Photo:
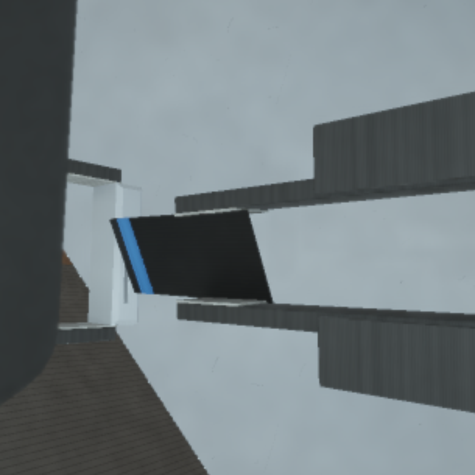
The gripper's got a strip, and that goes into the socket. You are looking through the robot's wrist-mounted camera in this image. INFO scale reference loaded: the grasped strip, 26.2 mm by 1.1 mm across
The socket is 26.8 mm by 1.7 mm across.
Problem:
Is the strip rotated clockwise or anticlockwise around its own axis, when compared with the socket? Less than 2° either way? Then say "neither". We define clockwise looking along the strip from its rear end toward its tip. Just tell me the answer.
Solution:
anticlockwise
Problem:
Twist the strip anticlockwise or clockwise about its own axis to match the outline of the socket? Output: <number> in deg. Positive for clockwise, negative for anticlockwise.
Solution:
26.1
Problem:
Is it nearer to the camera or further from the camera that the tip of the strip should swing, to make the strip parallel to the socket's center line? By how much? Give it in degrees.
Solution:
0.2° nearer
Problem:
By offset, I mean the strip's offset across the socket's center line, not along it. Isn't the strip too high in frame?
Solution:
Yes
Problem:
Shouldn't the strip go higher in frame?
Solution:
No
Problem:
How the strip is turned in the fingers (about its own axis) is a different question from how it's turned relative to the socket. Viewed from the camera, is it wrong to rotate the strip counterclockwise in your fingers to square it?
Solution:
Yes
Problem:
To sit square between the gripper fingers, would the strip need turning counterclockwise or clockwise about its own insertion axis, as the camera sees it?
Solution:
Clockwise
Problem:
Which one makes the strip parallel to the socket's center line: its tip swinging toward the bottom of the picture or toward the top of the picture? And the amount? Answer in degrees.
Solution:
0.9° down
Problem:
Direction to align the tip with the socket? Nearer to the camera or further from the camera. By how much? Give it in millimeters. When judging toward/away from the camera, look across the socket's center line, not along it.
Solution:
8.8 mm further
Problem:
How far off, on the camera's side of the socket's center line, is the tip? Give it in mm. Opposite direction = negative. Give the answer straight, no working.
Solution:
8.8
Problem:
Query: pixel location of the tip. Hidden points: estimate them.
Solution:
[123, 256]
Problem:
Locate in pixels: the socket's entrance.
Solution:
[127, 264]
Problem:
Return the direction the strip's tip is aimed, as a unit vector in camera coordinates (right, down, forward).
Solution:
[-0.69, 0.01, 0.72]
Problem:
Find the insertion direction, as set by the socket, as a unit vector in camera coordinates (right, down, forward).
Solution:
[-0.69, 0.02, 0.72]
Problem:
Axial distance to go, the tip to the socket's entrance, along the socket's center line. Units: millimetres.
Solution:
9.4 mm
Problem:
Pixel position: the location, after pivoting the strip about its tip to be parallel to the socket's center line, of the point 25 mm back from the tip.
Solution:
[174, 255]
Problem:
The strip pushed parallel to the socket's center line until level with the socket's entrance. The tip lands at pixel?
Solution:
[106, 256]
